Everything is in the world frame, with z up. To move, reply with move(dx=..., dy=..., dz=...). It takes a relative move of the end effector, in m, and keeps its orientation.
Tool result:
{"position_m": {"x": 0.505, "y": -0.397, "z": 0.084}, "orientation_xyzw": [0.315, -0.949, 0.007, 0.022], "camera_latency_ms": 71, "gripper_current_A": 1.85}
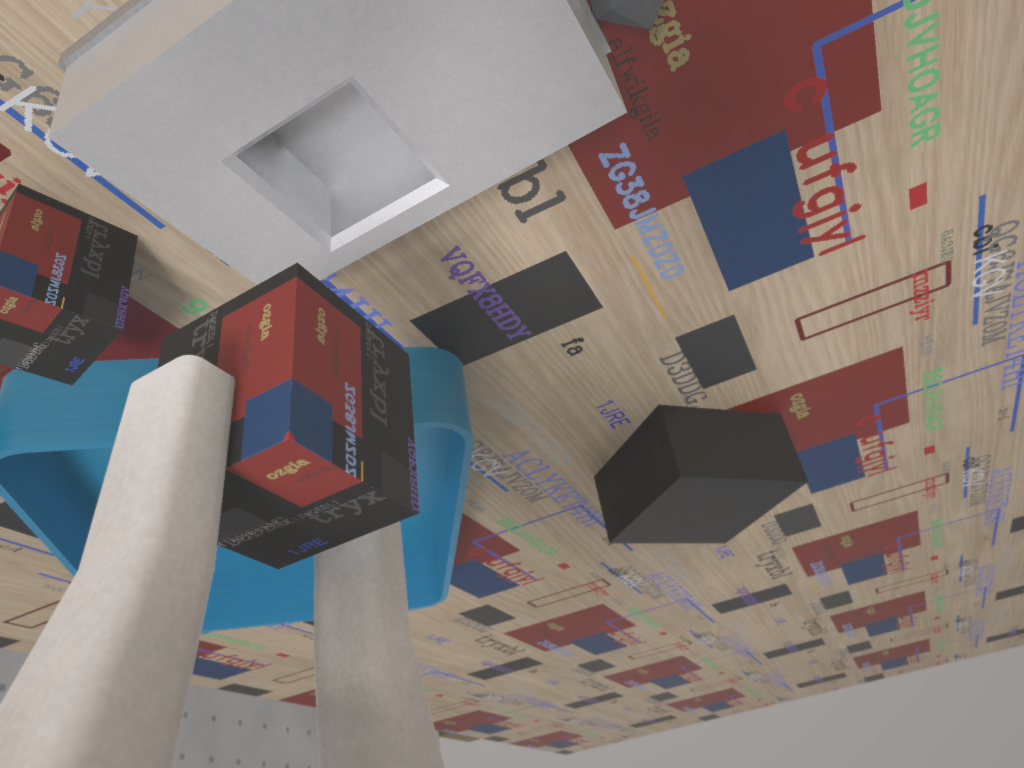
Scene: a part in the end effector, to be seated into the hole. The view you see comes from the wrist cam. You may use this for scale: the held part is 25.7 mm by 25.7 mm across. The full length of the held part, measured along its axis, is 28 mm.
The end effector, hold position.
move(dx=0.000, dy=0.000, dz=0.000)
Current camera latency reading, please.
71 ms
